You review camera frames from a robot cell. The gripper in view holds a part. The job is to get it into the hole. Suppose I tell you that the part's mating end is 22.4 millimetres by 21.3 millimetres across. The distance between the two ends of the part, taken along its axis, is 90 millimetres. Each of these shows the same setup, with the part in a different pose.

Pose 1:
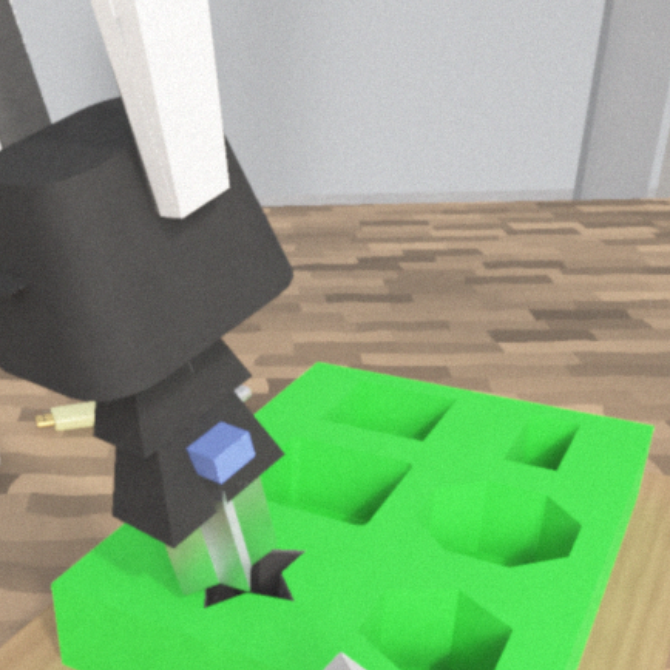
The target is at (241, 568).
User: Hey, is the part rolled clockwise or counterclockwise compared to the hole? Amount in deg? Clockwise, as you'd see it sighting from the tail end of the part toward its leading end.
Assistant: clockwise, 16 degrees

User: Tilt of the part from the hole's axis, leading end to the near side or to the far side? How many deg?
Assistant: far side, 7 degrees

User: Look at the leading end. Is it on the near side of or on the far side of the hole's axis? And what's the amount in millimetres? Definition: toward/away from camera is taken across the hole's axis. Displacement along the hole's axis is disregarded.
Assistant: near side, 4.8 mm
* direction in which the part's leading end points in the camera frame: [0.26, 0.78, 0.57]
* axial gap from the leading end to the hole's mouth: 5.1 mm

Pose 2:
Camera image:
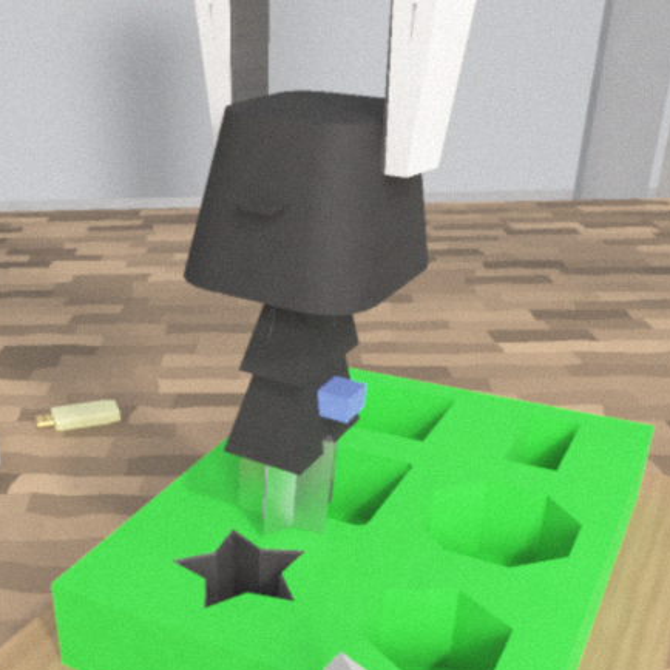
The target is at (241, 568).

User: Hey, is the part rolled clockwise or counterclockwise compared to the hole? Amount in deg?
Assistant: clockwise, 1 degree

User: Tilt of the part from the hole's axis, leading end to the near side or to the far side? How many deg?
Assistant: far side, 1 degree

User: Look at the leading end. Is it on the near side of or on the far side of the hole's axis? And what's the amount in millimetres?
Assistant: far side, 21.5 mm
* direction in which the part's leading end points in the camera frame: [-0.02, 0.87, 0.50]
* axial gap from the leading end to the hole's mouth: 0.7 mm

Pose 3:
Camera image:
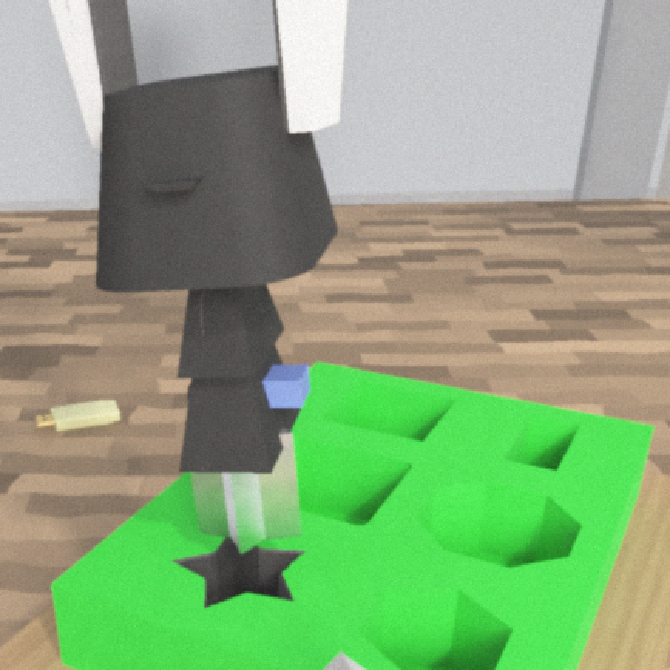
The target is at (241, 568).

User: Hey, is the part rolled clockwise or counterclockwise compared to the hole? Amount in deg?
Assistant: counterclockwise, 15 degrees

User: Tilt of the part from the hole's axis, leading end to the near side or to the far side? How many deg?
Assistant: near side, 4 degrees

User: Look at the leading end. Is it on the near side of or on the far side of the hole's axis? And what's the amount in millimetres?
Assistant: far side, 4.7 mm
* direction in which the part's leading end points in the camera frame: [0.13, 0.90, 0.42]
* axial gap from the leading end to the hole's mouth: 7.5 mm

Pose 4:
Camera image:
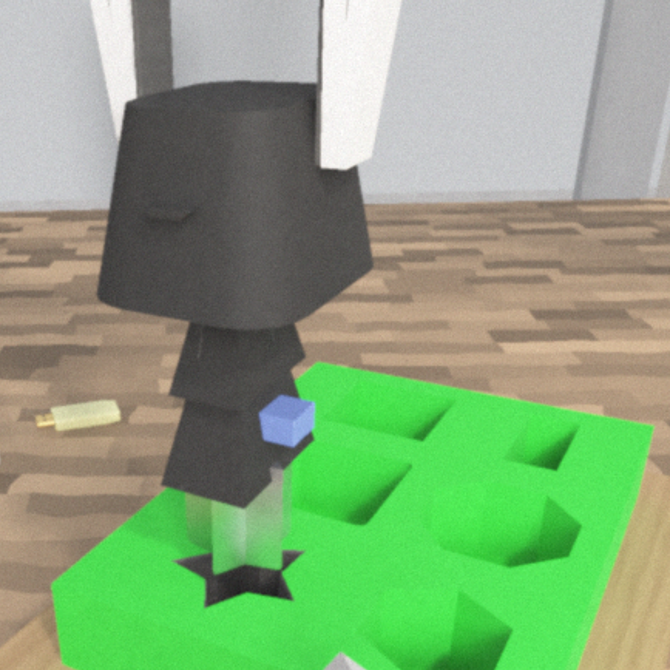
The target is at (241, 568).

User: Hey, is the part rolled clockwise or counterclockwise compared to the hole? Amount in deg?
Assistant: 0 degrees

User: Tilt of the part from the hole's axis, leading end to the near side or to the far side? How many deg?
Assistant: 0 degrees

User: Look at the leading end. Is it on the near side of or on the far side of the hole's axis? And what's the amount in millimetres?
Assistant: 0.0 mm
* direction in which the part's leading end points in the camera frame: [0.04, 0.87, 0.49]
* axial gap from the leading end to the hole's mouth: 5.5 mm

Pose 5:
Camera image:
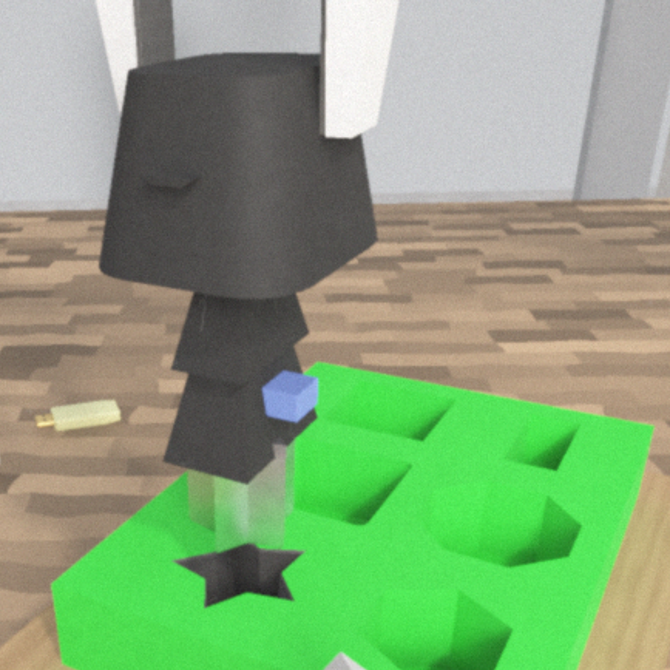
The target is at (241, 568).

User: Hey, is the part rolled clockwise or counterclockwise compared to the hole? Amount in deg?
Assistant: 0 degrees

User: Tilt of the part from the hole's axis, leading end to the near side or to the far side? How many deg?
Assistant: 0 degrees

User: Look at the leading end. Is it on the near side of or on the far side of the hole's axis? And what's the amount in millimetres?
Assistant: far side, 1.1 mm
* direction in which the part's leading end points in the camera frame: [0.04, 0.87, 0.49]
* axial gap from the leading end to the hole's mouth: 10.1 mm

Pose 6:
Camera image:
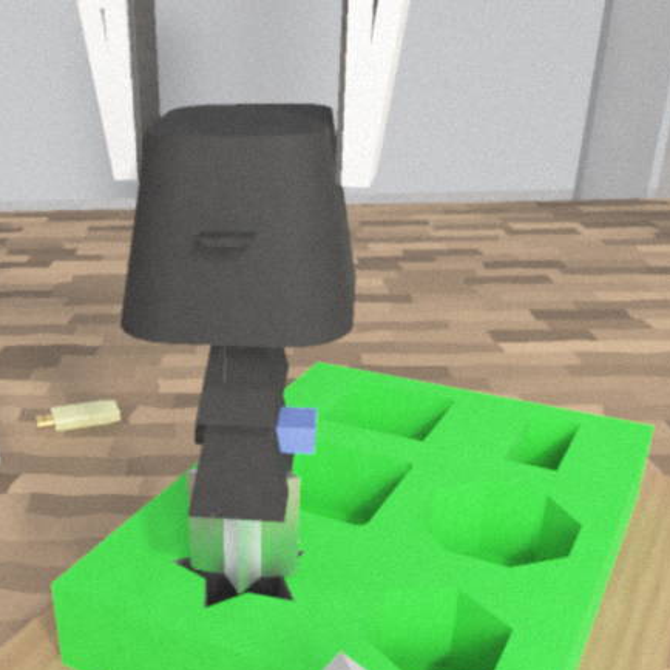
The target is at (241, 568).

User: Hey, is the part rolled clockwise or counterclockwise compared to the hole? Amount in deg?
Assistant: counterclockwise, 22 degrees

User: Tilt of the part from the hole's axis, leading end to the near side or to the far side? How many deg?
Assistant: 0 degrees

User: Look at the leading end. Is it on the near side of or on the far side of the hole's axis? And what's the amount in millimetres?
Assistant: near side, 0.3 mm
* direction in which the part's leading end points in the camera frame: [0.04, 0.87, 0.49]
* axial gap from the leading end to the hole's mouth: 1.7 mm

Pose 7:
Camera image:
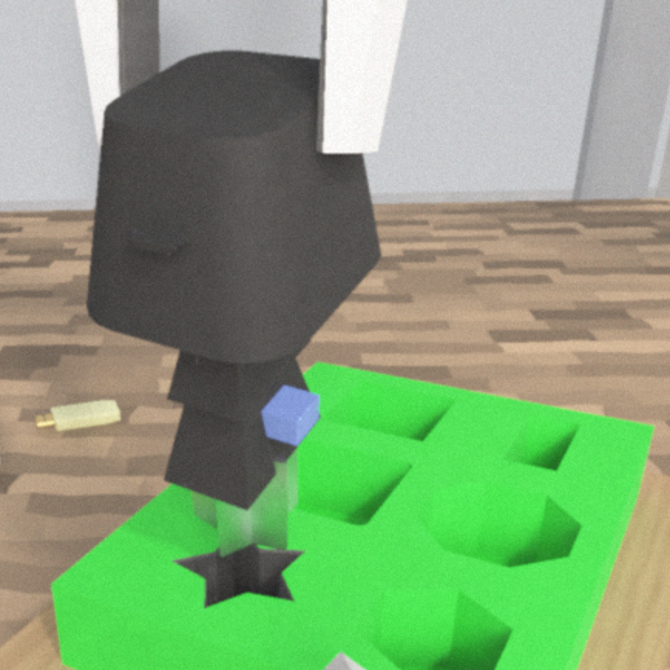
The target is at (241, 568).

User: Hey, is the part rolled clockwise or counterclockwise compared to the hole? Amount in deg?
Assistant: clockwise, 1 degree

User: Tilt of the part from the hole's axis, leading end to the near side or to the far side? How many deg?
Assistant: far side, 12 degrees

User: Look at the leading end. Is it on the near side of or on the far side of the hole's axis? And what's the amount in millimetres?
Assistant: far side, 2.4 mm
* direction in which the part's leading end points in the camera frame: [0.08, 0.76, 0.65]
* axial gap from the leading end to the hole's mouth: 10.0 mm

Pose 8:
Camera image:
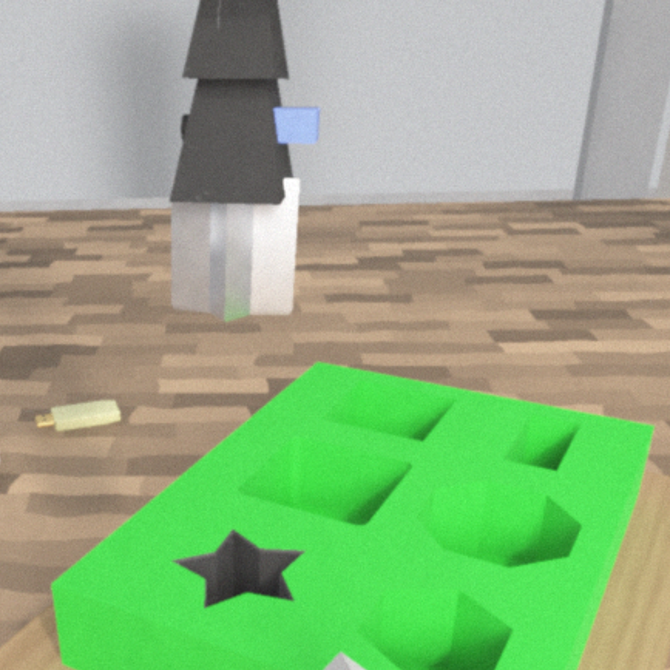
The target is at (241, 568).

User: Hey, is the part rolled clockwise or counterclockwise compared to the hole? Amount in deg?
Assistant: counterclockwise, 21 degrees

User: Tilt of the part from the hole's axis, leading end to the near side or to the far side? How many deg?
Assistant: near side, 6 degrees

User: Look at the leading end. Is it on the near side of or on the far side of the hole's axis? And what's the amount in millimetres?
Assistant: far side, 3.4 mm
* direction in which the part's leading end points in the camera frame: [-0.01, 0.92, 0.39]
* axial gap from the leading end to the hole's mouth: 57.4 mm
